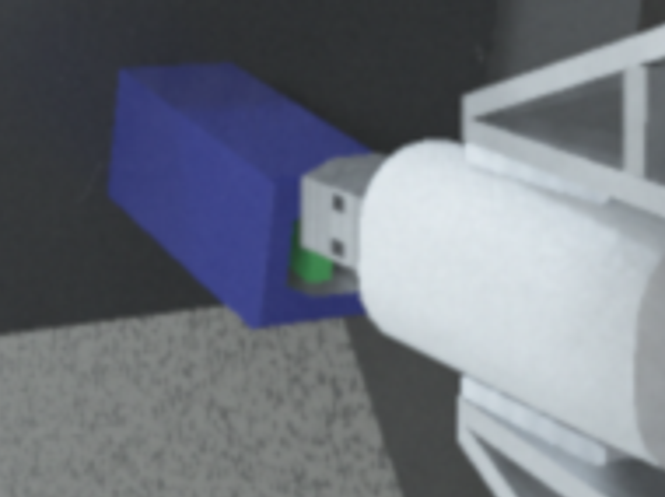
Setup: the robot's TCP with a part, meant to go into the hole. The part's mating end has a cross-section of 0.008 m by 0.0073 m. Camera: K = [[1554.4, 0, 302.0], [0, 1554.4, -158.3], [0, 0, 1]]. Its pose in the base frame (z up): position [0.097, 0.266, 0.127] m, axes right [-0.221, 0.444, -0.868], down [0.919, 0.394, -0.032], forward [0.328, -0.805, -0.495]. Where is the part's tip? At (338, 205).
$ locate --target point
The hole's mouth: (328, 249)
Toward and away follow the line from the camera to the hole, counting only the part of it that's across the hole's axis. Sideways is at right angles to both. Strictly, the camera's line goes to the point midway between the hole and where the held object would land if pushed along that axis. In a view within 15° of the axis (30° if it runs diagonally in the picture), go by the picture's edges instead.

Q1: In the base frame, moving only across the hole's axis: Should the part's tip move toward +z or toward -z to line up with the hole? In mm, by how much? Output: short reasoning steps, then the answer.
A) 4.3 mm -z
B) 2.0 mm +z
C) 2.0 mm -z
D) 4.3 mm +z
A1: Move toward the bottom of the picture ≈ 3.4 mm, along [0.79, 0.20, 0.58]
Move away from the viewer ≈ 4.8 mm, along [0.56, 0.14, -0.82]
z: 3.4 × 0.58 + 4.8 × -0.82 = -2.0 mm
So: C
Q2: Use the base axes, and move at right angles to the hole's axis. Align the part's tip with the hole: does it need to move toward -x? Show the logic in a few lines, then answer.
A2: Move toward the bottom of the picture ≈ 3.4 mm, along [0.79, 0.20, 0.58]
Move away from the viewer ≈ 4.8 mm, along [0.56, 0.14, -0.82]
x: 3.4 × 0.79 + 4.8 × 0.56 = 5.4 mm
So: no
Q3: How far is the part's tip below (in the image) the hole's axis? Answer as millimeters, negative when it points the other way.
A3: -3.4
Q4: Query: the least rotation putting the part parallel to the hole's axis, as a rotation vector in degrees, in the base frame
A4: [1, 0, -9]
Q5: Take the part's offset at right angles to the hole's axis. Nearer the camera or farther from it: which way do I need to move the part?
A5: Farther from it.
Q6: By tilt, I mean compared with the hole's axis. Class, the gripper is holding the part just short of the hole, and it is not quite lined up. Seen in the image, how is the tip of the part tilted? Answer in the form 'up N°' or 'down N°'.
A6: down 8°
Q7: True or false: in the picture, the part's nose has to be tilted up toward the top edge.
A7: True
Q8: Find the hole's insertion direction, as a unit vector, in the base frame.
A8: [0.24, -0.97, 0.00]
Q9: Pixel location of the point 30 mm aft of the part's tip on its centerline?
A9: (581, 300)
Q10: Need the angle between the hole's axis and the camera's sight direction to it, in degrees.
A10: 38 deg
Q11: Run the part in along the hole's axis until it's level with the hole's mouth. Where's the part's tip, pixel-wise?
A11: (315, 188)
